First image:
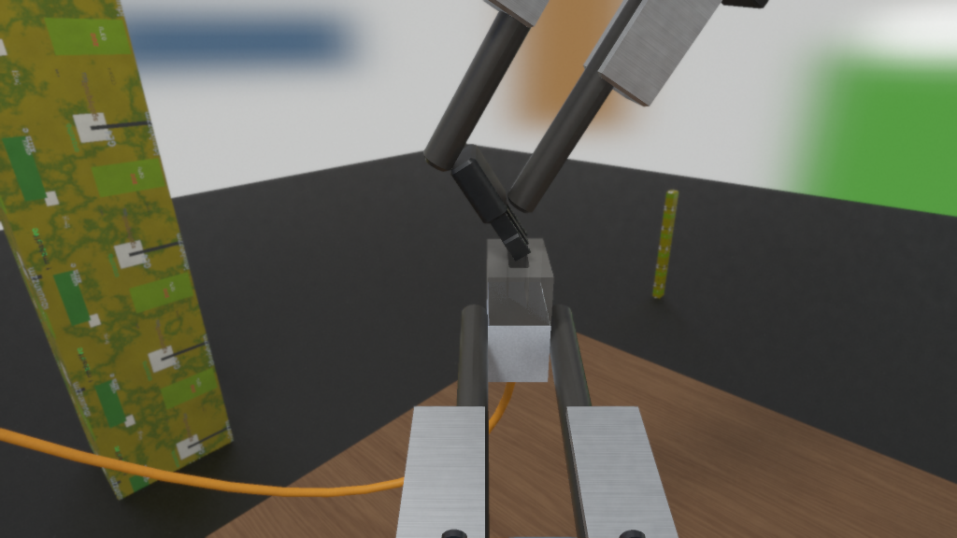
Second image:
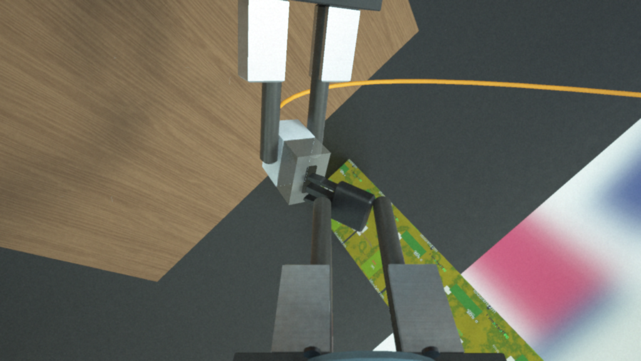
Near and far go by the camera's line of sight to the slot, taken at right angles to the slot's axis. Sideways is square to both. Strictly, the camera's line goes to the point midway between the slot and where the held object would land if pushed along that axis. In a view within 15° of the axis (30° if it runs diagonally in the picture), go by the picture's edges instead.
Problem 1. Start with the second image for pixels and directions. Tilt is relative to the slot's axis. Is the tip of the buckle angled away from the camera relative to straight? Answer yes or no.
no

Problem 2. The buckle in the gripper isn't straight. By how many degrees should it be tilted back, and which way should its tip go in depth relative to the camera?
20°, tip away from the camera

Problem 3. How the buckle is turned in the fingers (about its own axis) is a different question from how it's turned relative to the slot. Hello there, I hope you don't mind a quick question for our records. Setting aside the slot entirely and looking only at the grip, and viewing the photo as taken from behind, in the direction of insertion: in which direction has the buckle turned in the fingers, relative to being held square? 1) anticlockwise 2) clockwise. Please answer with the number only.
2

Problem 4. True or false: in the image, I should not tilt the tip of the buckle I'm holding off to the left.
True

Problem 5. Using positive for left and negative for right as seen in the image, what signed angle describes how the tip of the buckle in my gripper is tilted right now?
25°

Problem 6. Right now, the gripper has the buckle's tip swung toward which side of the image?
Left

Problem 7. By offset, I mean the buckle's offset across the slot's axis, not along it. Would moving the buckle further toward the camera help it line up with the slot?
Yes

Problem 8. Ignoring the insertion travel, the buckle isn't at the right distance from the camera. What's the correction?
Bring it closer to the camera.

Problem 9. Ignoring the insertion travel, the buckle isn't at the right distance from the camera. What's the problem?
It's too far from the camera.

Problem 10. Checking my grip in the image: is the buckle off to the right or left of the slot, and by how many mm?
Left, 3.0 mm

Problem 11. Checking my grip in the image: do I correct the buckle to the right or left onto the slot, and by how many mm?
Right, 3.0 mm

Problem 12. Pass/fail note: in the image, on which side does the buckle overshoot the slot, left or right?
Left
